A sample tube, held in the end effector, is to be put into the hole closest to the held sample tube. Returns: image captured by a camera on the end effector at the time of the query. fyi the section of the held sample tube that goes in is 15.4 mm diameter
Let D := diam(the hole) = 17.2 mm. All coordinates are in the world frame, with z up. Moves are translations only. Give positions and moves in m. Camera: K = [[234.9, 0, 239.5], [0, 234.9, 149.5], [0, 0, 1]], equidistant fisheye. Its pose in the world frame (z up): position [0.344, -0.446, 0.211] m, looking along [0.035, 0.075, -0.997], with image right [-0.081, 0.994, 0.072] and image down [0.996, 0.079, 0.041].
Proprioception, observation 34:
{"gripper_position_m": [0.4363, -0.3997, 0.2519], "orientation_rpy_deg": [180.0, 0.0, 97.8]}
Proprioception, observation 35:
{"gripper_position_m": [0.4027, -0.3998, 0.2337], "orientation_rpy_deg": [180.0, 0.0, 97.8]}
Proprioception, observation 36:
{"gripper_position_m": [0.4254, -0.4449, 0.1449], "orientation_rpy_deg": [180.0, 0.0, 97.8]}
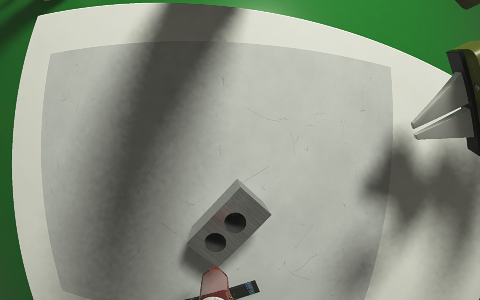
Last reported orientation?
[180.0, 0.0, 97.8]
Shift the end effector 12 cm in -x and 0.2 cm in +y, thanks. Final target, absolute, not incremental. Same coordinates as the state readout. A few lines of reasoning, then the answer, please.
Now at [0.4254, -0.4449, 0.1449]
Move by [-0.1200, 0.0020, 0.0000]
x: 0.4254 - 0.1200 = 0.3054
y: -0.4449 + 0.0020 = -0.4429
z: 0.1449 + 0.0000 = 0.1449
Answer: [0.3054, -0.4429, 0.1449]
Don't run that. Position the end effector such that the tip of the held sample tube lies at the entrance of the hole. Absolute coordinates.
[0.4253, -0.4458, 0.1055]
